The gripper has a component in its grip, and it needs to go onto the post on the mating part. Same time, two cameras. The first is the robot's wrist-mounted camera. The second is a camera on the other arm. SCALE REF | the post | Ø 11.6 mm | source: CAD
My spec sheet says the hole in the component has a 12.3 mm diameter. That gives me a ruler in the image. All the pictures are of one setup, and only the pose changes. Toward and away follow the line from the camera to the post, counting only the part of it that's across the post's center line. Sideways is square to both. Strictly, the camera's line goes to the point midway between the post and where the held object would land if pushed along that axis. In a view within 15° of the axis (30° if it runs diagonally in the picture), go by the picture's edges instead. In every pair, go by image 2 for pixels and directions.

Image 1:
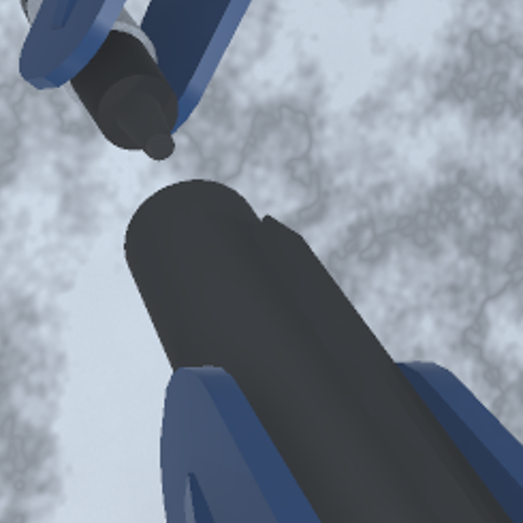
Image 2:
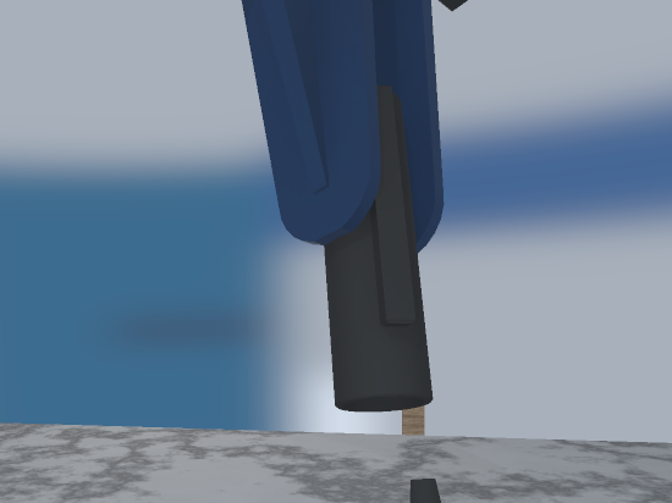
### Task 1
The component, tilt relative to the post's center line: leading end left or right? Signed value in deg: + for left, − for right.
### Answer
+1

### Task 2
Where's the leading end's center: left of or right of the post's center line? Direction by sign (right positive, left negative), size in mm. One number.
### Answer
-4.5

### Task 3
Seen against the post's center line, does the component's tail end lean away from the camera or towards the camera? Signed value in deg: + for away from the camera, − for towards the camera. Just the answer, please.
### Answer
+1

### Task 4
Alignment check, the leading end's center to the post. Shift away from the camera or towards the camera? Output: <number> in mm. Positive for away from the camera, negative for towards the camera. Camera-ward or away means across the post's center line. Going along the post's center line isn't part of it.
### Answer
-2.6

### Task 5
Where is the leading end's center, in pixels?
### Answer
(383, 404)

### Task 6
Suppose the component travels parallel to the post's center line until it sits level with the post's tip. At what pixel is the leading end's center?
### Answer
(391, 481)

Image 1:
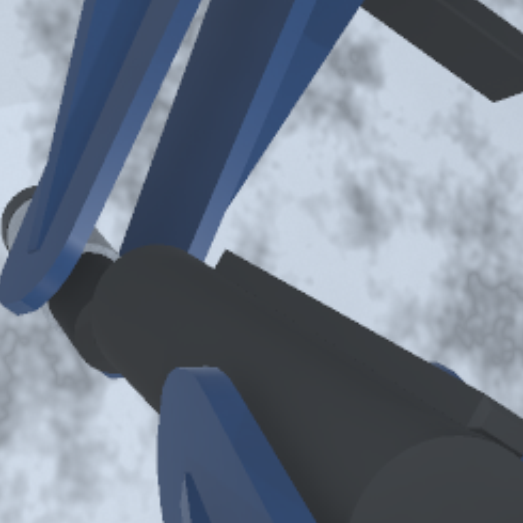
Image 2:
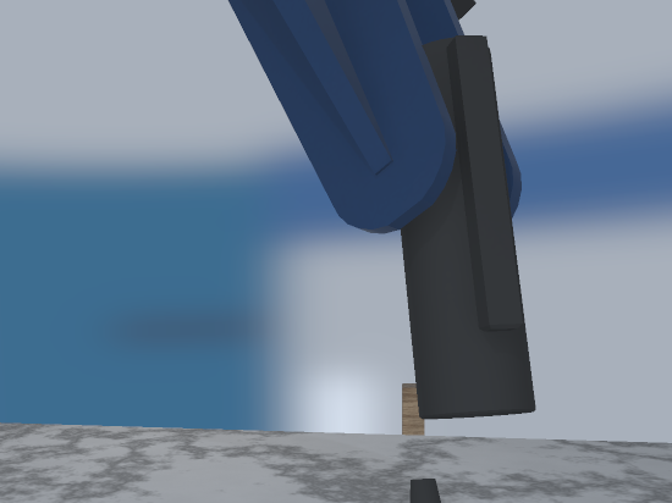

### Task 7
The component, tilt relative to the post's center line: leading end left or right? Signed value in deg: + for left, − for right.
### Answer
+1

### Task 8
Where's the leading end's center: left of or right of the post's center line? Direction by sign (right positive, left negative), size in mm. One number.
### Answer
+8.0

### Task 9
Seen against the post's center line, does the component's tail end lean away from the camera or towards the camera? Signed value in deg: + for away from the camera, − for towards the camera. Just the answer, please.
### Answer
-5

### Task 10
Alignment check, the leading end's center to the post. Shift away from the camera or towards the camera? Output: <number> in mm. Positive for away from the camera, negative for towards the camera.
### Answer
+4.4

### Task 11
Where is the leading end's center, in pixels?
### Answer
(475, 415)

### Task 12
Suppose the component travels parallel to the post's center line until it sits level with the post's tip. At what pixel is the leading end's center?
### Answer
(484, 475)

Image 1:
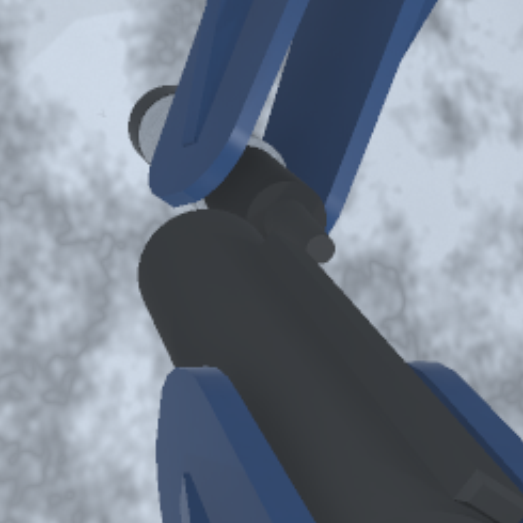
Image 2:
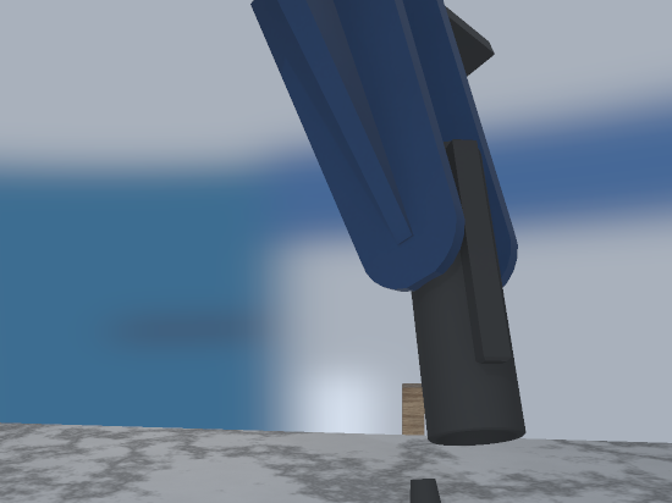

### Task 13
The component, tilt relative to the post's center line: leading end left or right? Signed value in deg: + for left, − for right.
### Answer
0

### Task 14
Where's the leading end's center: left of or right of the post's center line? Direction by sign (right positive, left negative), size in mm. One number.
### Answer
+8.3

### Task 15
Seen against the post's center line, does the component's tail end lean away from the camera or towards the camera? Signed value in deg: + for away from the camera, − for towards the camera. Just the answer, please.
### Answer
+5

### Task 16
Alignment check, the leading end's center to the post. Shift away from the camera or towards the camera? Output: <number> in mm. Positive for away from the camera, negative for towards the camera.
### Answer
-13.9

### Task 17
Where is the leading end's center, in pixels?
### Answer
(475, 438)

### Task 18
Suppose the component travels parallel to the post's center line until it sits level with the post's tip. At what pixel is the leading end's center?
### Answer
(481, 479)

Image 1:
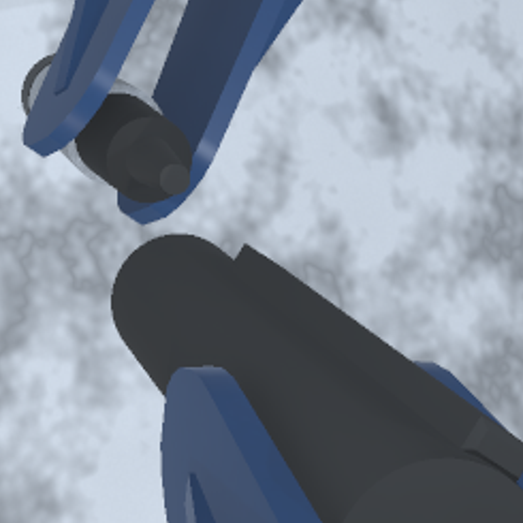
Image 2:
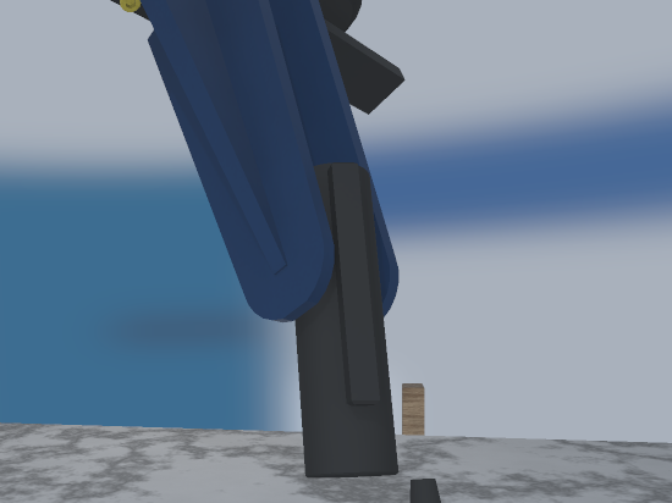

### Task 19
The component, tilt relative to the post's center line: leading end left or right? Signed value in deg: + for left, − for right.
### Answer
0

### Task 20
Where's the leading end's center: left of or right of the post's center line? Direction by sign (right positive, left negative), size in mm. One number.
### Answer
-10.5

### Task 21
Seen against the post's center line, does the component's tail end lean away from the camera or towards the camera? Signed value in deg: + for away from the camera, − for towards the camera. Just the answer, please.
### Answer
-1

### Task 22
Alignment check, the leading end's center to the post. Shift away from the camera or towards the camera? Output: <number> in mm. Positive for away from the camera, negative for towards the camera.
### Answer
-7.7

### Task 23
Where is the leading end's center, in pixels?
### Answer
(351, 476)

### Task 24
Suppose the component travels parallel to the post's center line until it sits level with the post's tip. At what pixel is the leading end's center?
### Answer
(352, 484)

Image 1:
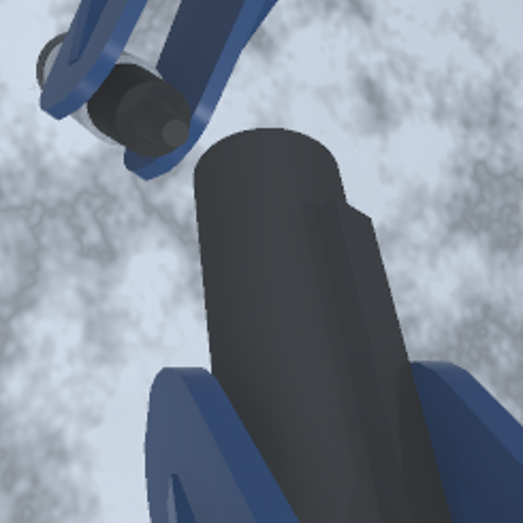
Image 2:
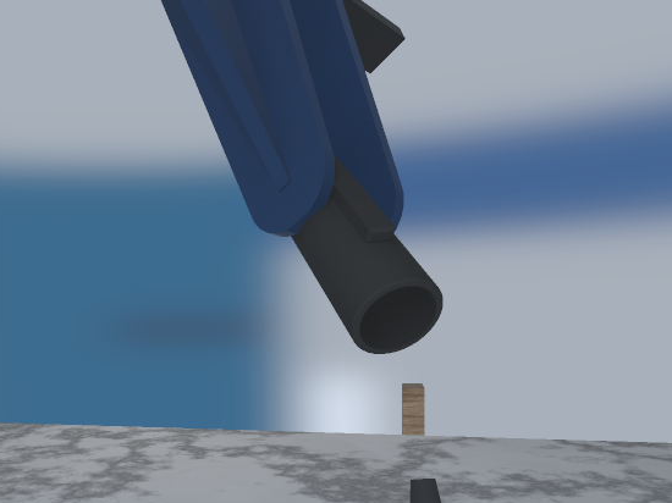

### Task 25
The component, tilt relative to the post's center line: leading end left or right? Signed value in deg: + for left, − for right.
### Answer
-20

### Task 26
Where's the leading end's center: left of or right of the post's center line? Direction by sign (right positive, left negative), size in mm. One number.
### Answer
-0.9

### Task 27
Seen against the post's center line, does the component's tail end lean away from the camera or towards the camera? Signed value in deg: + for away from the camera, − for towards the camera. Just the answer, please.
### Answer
+29

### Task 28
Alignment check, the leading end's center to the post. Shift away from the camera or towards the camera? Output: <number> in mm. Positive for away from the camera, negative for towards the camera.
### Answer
+1.6

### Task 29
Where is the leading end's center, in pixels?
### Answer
(397, 319)

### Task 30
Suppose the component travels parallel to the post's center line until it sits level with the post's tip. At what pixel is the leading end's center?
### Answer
(416, 479)

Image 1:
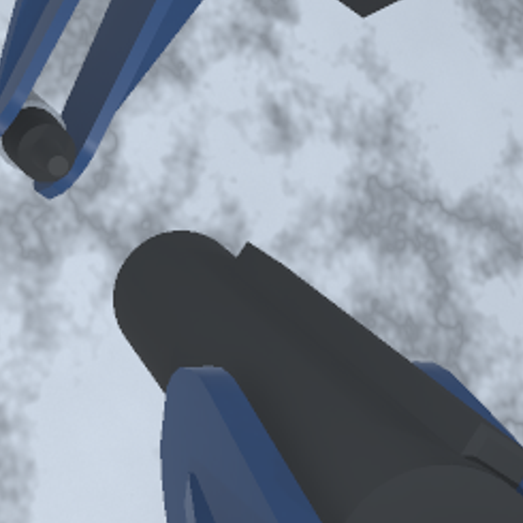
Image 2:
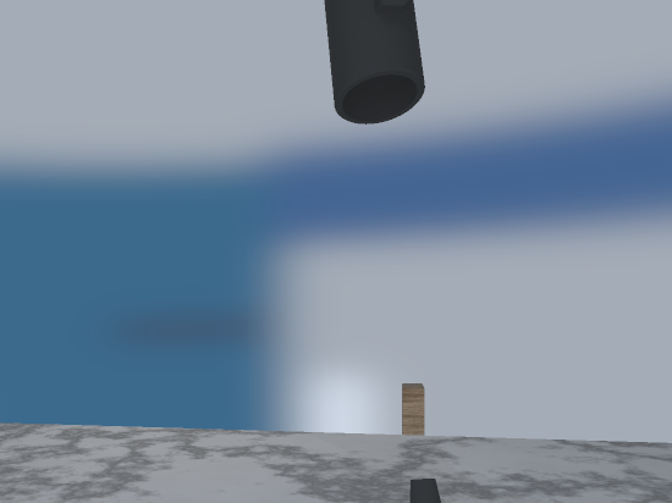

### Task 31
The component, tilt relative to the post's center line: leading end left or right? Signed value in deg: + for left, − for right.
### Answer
0

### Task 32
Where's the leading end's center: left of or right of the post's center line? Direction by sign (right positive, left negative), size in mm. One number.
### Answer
0.0

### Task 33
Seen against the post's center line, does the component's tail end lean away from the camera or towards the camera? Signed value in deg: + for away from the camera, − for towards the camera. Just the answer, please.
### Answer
0

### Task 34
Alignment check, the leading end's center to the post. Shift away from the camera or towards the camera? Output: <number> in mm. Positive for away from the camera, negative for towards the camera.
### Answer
0.0

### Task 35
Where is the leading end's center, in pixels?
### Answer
(379, 99)

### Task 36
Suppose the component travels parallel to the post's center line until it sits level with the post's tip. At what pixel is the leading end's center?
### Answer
(422, 479)
